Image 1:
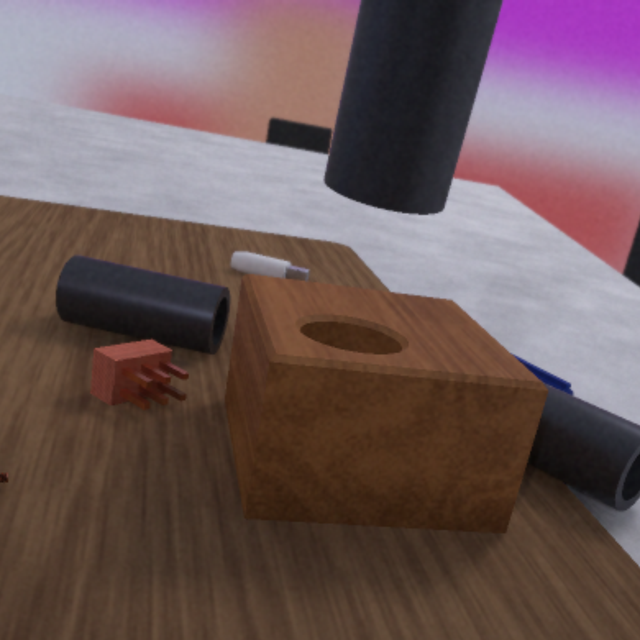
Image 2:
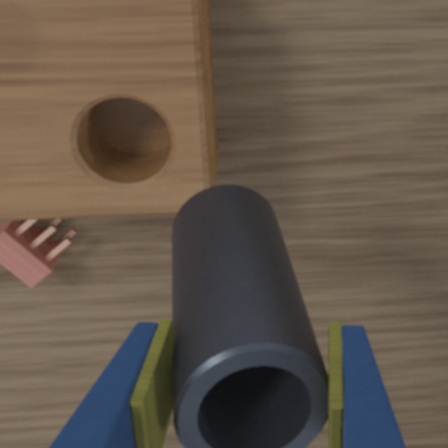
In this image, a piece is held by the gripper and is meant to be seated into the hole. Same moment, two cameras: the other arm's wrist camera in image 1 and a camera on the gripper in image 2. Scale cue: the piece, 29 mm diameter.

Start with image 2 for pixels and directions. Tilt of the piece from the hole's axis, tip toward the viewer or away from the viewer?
Away
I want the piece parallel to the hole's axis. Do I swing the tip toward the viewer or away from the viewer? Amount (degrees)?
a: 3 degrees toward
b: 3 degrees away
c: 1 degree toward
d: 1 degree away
a
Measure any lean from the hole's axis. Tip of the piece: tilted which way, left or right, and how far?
7° to the left
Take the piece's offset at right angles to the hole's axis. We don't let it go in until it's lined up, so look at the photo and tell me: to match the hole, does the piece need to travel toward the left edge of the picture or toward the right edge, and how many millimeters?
Toward the left edge, 36.2 mm
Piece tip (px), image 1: [384, 192]
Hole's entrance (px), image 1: [352, 333]
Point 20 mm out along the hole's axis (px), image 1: [365, 267]
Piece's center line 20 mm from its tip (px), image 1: [405, 105]
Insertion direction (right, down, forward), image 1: [-0.18, 0.91, 0.36]
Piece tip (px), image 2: [225, 232]
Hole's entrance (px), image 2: [123, 143]
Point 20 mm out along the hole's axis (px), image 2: [110, 168]
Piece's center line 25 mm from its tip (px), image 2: [234, 283]
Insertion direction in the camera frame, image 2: [-0.08, -0.35, 0.93]
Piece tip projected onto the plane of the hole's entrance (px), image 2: [231, 164]
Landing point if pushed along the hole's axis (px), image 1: [347, 374]
